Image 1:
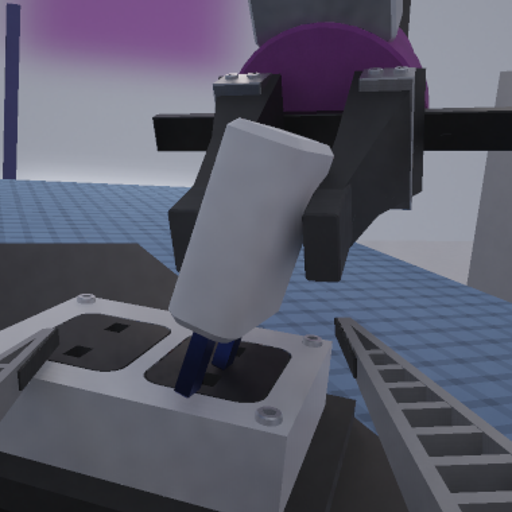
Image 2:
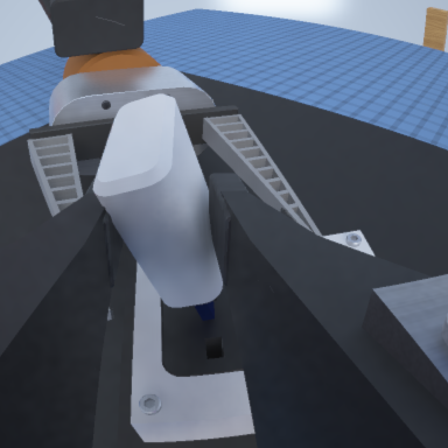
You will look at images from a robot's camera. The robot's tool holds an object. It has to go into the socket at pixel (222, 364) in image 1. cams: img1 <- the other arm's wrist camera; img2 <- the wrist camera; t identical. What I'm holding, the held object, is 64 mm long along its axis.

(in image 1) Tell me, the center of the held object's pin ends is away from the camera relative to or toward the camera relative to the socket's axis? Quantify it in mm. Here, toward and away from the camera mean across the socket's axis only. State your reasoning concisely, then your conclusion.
Image 1: tip at (205, 377), socket at (222, 364)
Image 2: tip at (207, 285), socket at (211, 318)
Let g be the gap along the axis, d the offset away from image 1's camera, and s the offset to the right in image 1
s ≈ -4.2 mm
In image 1 it looks -3.6 mm out along the axis: 0.92 g + 0.38 d + 0.01 s = -3.6
In image 2 it looks 11.7 mm out along the axis: 0.55 g - 0.78 d - 0.29 s = 11.7
Solving: g = 1.3 mm, d = -12.5 mm
Final answer: 12.5 mm toward

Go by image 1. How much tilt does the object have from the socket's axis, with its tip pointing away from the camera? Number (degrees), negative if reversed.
1

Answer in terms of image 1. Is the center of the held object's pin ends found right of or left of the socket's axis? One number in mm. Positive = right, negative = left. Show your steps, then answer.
Tip at (205, 377), socket at (222, 364)
Gap along the axis ≈ 1.3 mm
Pushed straight in, it lands at (204, 382)
Its miss has a component of 16.0 px left
Scale that way ≈ 3.84 px/mm
Offset = 16.0 / 3.84 = 4.2 mm
Final answer: -4.2

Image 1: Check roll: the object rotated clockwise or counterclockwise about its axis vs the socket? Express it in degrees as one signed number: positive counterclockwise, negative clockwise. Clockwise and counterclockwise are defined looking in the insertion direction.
-4

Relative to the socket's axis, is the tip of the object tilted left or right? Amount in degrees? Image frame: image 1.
13° left

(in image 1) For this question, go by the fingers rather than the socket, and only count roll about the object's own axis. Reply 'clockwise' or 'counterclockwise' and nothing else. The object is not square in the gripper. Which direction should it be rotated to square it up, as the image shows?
counterclockwise

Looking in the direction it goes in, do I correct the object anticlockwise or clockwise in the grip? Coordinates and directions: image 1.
anticlockwise
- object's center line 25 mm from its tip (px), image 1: (236, 286)
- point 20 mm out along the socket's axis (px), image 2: (208, 280)
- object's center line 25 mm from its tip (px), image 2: (185, 238)
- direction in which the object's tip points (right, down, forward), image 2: [0.30, 0.78, 0.55]
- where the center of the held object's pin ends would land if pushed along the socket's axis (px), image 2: (207, 287)
